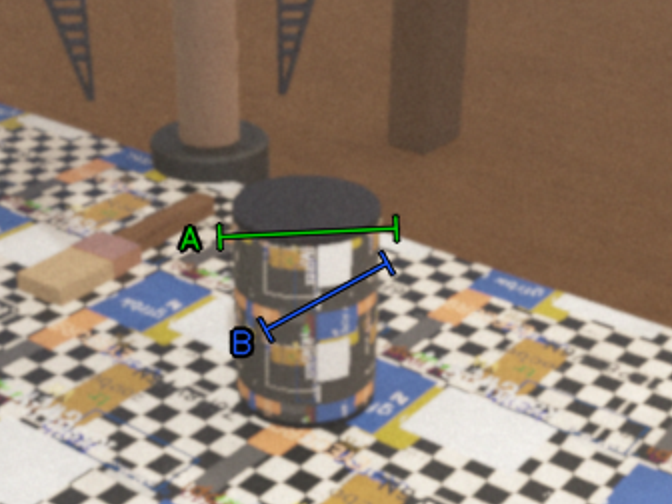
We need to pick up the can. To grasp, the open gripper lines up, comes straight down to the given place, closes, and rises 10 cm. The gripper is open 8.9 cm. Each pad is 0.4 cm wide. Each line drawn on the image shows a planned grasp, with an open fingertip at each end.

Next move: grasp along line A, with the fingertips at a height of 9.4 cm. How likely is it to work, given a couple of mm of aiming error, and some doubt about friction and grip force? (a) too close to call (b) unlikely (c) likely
c
